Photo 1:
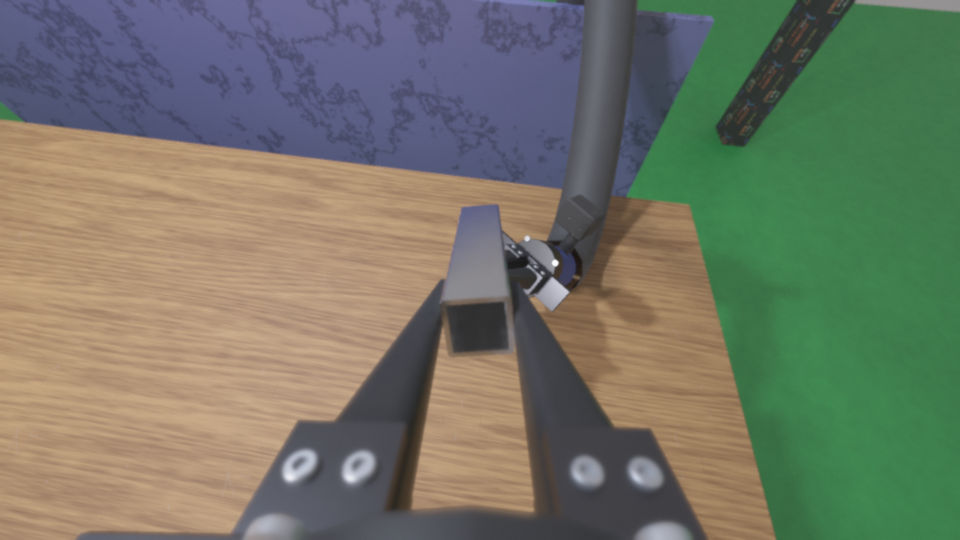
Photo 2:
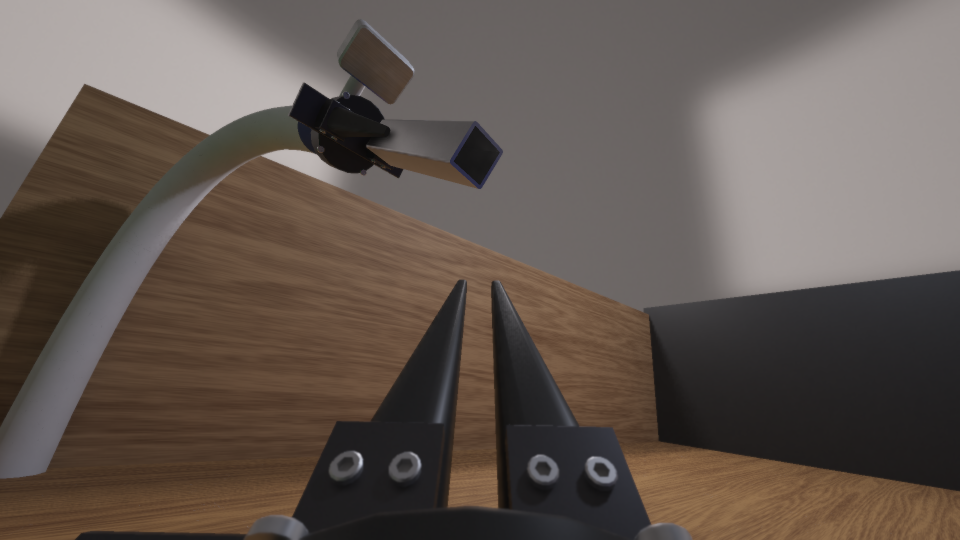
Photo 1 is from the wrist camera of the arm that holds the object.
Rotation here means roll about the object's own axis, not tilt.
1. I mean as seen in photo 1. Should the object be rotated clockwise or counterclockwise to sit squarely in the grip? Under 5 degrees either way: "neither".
clockwise
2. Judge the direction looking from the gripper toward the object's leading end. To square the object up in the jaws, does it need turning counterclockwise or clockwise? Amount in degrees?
clockwise, 6 degrees
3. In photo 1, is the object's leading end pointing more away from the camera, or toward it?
away
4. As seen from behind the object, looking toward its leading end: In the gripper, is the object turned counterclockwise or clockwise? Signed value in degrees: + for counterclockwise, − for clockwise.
6
